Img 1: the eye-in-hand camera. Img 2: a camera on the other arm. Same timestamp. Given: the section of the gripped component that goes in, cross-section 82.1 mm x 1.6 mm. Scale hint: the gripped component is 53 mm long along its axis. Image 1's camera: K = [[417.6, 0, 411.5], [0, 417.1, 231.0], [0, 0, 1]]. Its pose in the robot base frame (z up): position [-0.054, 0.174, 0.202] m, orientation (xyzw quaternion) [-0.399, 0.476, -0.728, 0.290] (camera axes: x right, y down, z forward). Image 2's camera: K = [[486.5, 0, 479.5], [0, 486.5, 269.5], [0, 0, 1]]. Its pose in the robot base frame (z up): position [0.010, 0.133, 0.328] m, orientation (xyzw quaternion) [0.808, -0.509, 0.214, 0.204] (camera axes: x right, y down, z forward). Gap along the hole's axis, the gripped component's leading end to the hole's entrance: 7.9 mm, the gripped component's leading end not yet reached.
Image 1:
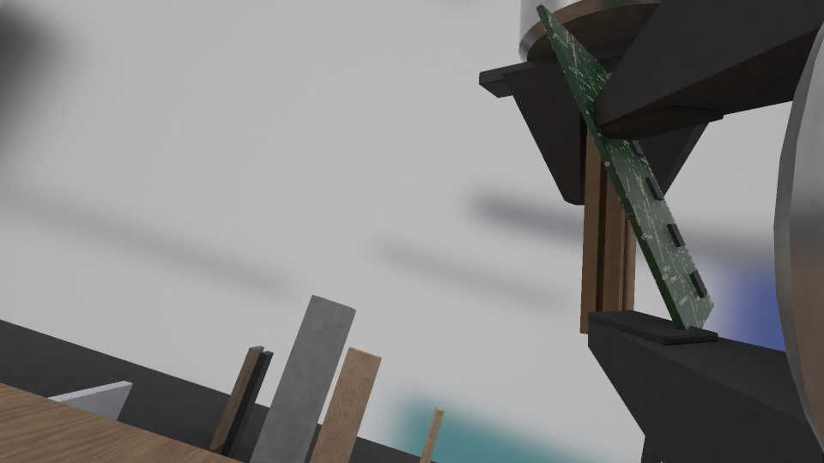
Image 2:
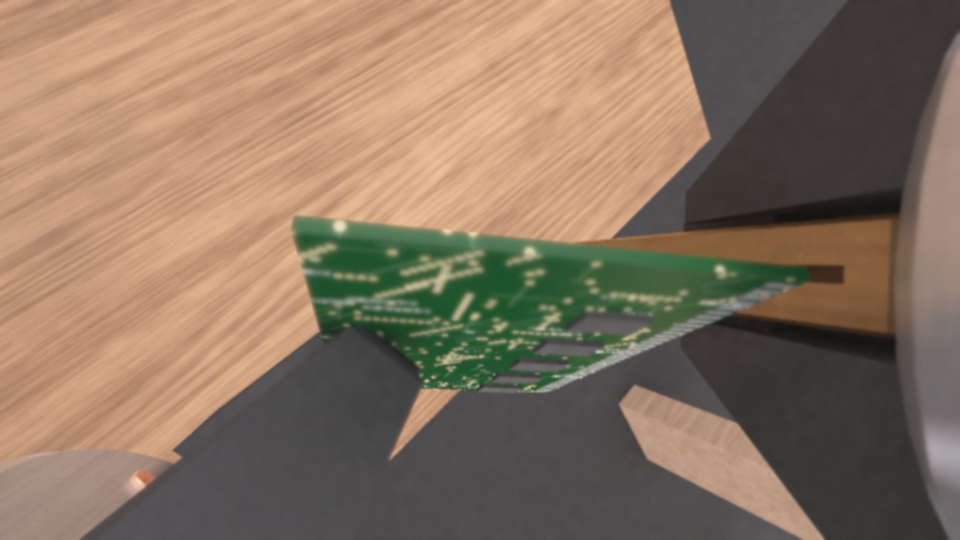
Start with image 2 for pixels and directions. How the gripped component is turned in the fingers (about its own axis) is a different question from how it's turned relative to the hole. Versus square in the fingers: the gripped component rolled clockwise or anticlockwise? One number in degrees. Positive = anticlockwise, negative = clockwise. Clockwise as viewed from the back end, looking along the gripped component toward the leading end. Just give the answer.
23
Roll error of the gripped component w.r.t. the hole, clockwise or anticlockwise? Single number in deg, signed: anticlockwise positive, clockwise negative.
23
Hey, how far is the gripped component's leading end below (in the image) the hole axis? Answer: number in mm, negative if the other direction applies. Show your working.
Leading end at (623, 355), hole at (642, 269)
Gap along the axis ≈ 7.9 mm
Pushed straight in, it lands at (661, 354)
Its miss has a component of 85.5 px toward the bottom of the picture
Scale that way ≈ 5.17 px/mm
Offset = 85.5 / 5.17 = 16.5 mm
Final answer: 16.5
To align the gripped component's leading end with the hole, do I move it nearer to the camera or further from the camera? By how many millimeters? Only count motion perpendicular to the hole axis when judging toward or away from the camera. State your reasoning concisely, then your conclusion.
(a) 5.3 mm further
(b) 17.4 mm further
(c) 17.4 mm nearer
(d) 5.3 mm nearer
Image 2: leading end at (623, 355), hole at (642, 269)
Image 1: leading end at (652, 179), hole at (602, 204)
Let g be the gap along the axis, d the offset away from image 2's camera, and s the offset downward in image 2
s ≈ 16.5 mm
In image 2 it looks 2.9 mm out along the axis: 0.84 g + 0.54 d - 0.05 s = 2.9
In image 1 it looks -12.7 mm across the axis (down is positive): 0.87 d - 0.49 s = -12.7
Solving: g = 7.8 mm, d = -5.3 mm
Final answer: a
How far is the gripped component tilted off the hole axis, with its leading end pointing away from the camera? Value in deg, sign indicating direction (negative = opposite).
-2
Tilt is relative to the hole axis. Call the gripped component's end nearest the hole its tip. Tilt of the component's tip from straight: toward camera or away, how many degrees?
Toward, 2°
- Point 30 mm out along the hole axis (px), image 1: (580, 195)
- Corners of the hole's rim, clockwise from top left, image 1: (603, 91), (610, 90), (602, 318), (595, 317)
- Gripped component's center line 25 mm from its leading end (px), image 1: (634, 171)
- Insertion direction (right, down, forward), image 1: [0.59, 0.04, 0.81]
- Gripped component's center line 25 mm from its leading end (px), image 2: (491, 349)
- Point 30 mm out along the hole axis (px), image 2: (499, 265)
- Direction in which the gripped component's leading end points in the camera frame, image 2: [0.97, 0.08, 0.21]
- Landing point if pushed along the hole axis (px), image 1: (655, 182)
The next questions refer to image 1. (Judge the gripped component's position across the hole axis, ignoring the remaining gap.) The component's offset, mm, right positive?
16.3 mm
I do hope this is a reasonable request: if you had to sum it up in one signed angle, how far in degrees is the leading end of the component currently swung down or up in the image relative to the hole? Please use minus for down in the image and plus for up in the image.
+2°
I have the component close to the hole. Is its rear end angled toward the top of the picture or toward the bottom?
Bottom
